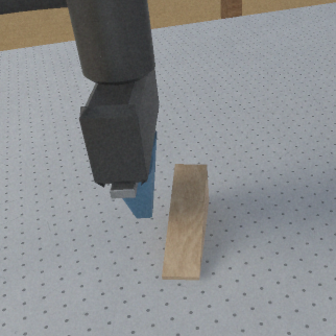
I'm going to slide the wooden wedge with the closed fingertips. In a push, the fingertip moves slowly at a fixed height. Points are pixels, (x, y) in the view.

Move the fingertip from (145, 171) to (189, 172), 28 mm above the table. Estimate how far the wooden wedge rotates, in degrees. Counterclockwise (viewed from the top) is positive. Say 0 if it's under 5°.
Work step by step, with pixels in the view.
In the view, it goes mostly right.
The center of mass is at (188, 212). Projected to the push's height, it's at (187, 196).
The push's line passes above the center of mass.
Pushing right, above the center of mass, turns it clockwise.
Answer: -21
